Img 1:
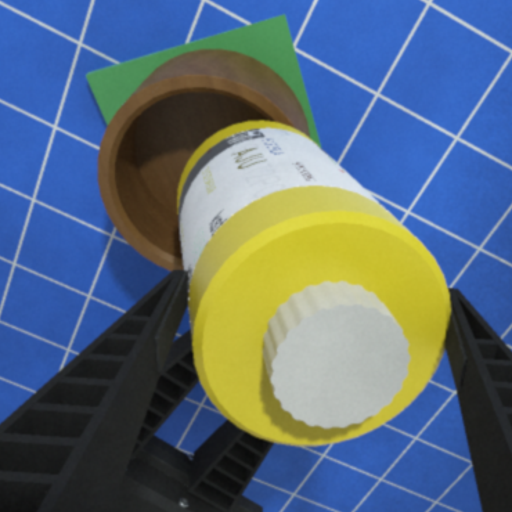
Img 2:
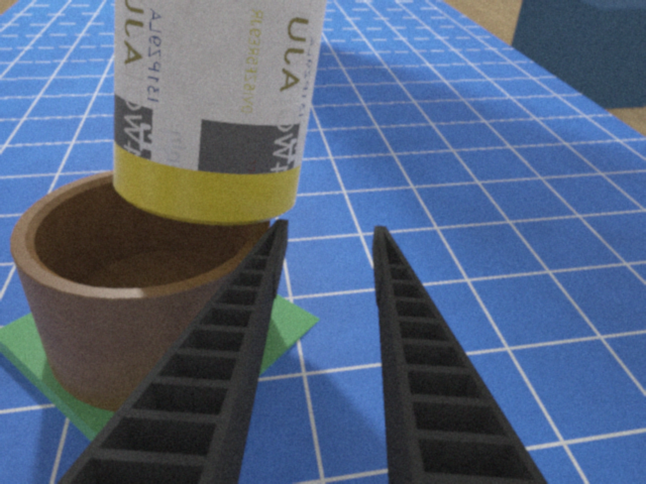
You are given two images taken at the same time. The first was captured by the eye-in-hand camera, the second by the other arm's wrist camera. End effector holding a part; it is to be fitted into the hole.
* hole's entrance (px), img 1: (205, 186)
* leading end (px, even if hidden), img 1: (258, 201)
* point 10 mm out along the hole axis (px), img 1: (202, 195)
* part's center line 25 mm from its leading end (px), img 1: (268, 222)
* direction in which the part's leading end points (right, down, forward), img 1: [-0.20, -0.43, 0.88]
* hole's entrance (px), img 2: (148, 218)
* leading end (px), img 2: (208, 192)
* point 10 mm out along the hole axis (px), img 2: (144, 193)
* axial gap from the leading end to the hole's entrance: 0.0064 m
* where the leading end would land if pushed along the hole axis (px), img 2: (209, 208)
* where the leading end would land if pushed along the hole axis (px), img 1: (259, 195)
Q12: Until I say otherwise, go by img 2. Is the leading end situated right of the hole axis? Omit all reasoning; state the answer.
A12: yes
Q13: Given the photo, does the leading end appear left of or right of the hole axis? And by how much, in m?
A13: 0.0209 m right
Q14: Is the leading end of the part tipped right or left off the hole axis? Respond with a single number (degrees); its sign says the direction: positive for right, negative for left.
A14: -8.4
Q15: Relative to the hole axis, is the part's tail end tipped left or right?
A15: right
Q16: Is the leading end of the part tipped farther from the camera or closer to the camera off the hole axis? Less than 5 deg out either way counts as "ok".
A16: closer
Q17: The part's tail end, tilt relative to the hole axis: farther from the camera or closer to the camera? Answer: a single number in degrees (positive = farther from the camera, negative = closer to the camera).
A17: 9.2
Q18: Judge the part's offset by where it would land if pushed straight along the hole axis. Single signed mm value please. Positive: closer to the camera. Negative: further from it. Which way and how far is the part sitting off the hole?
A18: -3.6
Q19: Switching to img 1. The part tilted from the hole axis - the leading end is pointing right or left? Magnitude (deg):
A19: 9.3 deg left
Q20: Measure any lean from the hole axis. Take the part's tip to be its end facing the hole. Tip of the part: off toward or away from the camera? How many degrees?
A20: Away, 8.3°
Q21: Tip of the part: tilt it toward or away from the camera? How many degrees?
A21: Toward, 8.3°
